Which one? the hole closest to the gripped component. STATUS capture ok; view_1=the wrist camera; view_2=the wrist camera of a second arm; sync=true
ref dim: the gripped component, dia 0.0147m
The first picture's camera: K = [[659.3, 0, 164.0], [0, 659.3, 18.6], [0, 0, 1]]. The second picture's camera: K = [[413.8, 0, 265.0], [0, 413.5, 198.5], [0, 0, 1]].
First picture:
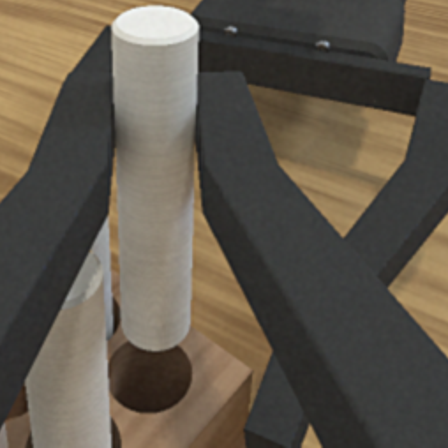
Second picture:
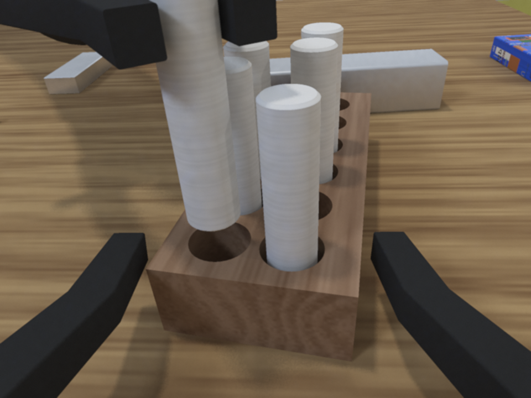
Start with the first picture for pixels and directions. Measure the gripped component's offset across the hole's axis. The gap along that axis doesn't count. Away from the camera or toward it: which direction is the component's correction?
Toward the camera.
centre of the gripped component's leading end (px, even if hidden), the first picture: (155, 323)
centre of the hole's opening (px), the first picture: (149, 372)
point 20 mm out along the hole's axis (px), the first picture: (148, 305)
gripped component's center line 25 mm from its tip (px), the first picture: (155, 233)
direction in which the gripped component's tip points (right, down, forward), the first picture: [0.00, 0.91, 0.41]
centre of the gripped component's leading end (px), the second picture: (214, 216)
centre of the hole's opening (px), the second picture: (219, 240)
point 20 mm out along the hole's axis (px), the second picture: (211, 183)
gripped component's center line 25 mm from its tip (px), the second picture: (201, 134)
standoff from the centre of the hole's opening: 11 mm
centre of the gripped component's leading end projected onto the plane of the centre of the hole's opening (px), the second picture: (219, 247)
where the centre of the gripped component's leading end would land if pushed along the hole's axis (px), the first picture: (155, 360)
